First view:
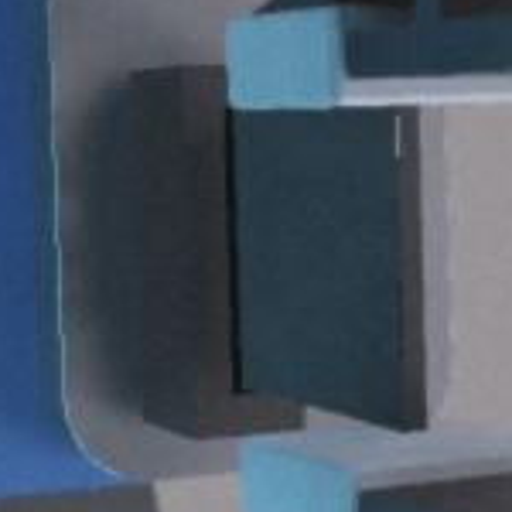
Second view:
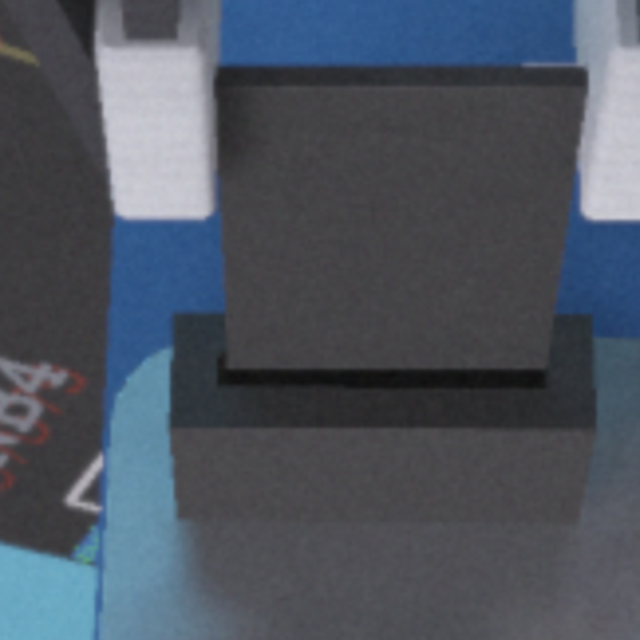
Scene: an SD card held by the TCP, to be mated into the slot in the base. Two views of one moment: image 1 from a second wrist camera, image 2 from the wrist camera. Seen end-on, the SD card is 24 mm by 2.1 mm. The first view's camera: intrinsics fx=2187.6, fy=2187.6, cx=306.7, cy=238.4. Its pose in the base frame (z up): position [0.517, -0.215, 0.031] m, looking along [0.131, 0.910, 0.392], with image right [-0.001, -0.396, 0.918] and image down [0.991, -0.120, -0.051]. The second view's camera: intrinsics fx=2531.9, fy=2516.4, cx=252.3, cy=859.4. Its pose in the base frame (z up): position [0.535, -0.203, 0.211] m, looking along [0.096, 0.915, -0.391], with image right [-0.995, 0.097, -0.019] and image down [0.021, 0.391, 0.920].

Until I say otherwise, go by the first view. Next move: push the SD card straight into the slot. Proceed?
Yes. It's lined up and straight, so push it straight in.
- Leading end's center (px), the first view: (248, 248)
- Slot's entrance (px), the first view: (244, 250)
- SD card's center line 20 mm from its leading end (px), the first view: (344, 260)
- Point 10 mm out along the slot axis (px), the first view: (289, 256)
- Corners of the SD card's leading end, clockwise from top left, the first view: (232, 109), (255, 108), (264, 385), (241, 387)
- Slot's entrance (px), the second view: (382, 370)
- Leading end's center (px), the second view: (386, 359)
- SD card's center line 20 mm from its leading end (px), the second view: (394, 193)
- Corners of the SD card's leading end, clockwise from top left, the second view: (228, 346), (544, 348), (545, 371), (228, 369)
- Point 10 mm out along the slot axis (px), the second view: (386, 292)
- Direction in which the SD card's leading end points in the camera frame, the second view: [0.02, 0.39, 0.92]
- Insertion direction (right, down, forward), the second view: [0.02, 0.39, 0.92]
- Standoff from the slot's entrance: 1.3 mm
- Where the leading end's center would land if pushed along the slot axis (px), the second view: (386, 368)
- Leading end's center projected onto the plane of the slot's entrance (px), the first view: (243, 247)
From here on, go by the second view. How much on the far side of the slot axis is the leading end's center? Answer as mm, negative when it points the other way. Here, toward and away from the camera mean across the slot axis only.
0.2
